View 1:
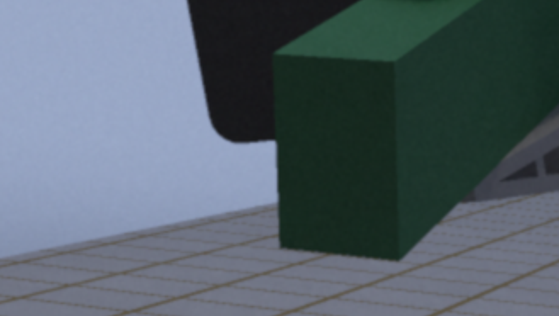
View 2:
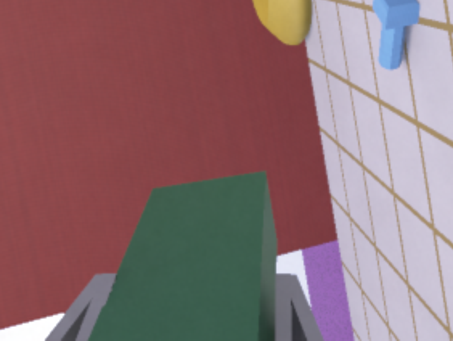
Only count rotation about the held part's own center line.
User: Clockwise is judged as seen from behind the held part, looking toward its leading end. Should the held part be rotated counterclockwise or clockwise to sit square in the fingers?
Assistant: clockwise

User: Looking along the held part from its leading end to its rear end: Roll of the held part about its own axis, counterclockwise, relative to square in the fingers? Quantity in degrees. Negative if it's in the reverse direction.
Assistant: -9
